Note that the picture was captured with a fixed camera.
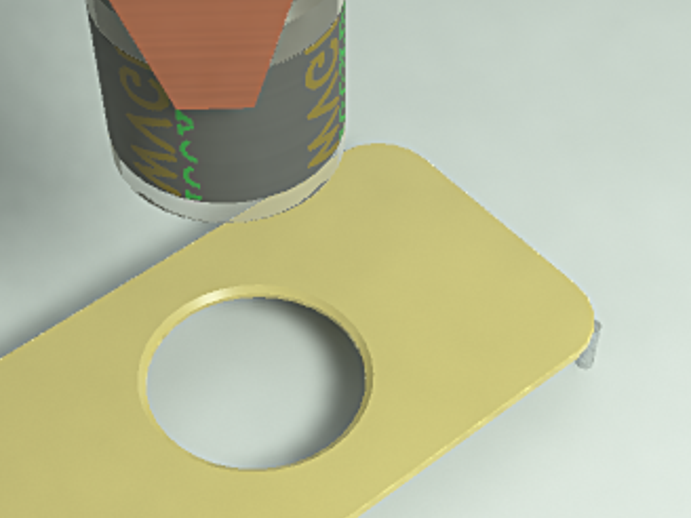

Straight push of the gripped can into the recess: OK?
Yes. It's lined up and straight, so push it straight in.
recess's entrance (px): (256, 374)
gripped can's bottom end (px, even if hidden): (229, 143)
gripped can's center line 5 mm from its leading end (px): (227, 126)
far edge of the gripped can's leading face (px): (223, 69)
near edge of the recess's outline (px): (263, 465)
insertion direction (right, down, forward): [-0.04, 0.53, 0.85]
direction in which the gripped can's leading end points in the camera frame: [-0.04, 0.53, 0.85]
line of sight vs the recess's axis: 38°
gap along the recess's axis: 85.5 mm
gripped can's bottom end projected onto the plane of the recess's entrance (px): (248, 374)
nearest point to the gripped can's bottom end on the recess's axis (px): (238, 143)
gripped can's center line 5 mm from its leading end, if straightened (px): (227, 126)
